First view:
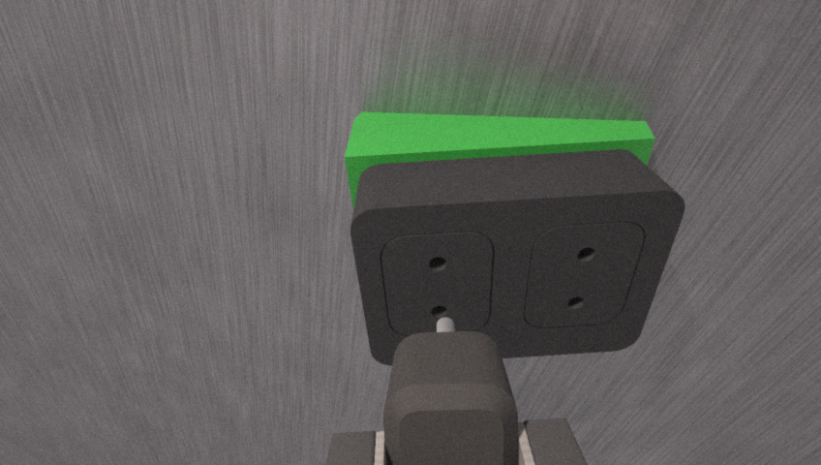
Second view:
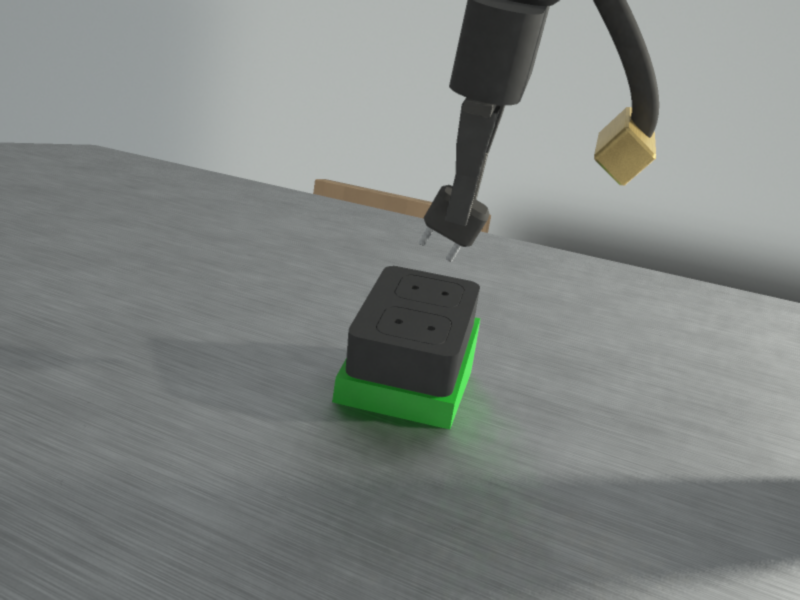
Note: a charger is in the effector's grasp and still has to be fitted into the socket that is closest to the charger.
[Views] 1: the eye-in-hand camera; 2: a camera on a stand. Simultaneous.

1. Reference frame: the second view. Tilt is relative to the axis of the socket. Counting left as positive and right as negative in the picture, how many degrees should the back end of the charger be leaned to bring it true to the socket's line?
21.3°

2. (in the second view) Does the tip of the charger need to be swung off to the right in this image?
Yes.
